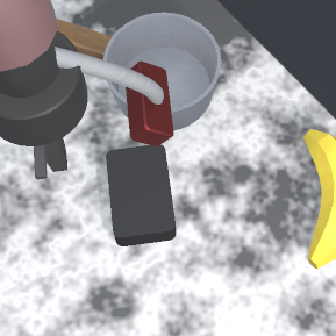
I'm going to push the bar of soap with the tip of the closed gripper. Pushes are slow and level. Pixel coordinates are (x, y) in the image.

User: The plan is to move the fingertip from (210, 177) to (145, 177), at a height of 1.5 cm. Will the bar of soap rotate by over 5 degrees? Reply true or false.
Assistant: true
